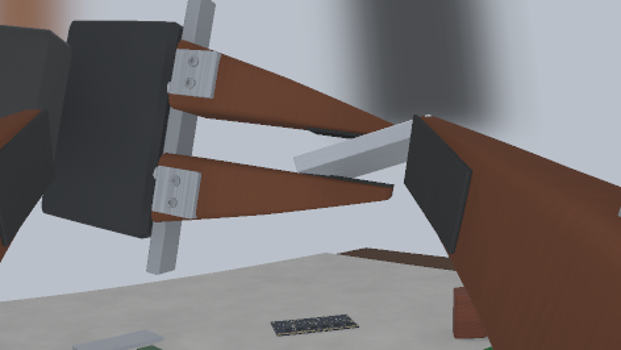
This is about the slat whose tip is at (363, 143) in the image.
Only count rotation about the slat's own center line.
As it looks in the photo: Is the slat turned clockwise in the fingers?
No
